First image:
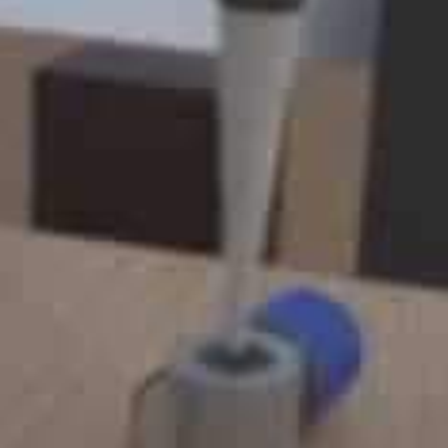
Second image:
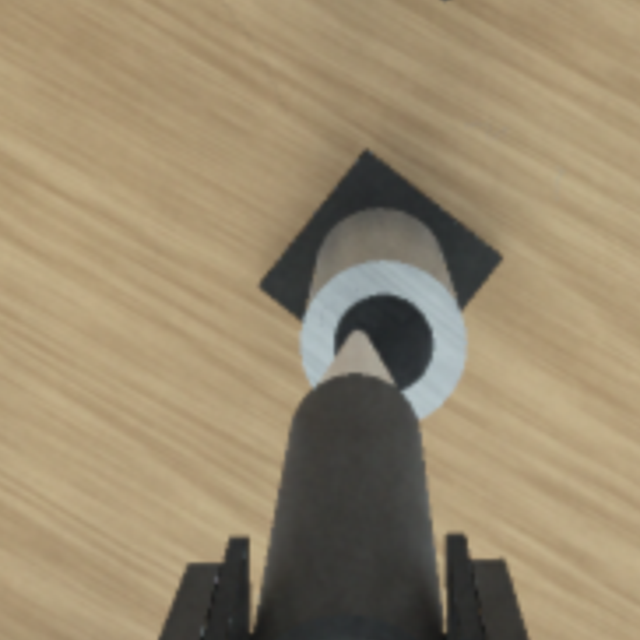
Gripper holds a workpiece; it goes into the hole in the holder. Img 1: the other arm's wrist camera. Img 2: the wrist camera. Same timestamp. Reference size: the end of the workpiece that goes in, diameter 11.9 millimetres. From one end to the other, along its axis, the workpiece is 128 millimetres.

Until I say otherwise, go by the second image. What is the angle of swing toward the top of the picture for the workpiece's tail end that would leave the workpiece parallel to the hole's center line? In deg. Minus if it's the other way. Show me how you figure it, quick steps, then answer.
Tip at (358, 340)
50 mm back along its center line: (355, 430)
If it were straight, that would be at (355, 425)
The difference has a component of 4.6 px toward the bottom of the picture
At about 10.17 px/mm, that's 4.6 / 10.17 = 0.5 mm
Its tail end leans asin(0.5 / 50) = 1° that way, so its tip points toward the top of the picture
Answer: +1
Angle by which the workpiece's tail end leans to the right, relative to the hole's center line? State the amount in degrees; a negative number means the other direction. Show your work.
Tip at (358, 340)
50 mm back along its center line: (355, 430)
If it were straight, that would be at (355, 425)
The difference has a component of 0.4 px to the right
At about 10.14 px/mm, that's 0.4 / 10.14 = 0.0 mm
Its tail end leans asin(0.0 / 50) = 0° that way
Answer: 0
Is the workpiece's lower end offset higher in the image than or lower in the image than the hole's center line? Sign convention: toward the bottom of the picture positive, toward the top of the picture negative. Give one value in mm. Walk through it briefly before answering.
Tip at (358, 340), hole at (383, 344)
Gap along the axis ≈ 2.9 mm
Pushed straight in, it lands at (358, 336)
Its miss has a component of 7.4 px toward the top of the picture
Scale that way ≈ 7.94 px/mm
Offset = 7.4 / 7.94 = 0.9 mm
Answer: -0.9
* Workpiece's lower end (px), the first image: (235, 348)
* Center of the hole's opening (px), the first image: (234, 356)
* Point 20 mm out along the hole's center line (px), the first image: (242, 237)
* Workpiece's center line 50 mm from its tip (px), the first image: (258, 27)
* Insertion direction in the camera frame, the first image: [-0.08, 0.95, 0.30]
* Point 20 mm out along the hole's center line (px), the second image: (384, 373)
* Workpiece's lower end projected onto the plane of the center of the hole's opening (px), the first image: (234, 366)
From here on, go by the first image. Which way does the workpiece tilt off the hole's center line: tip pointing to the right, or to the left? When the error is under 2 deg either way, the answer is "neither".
neither
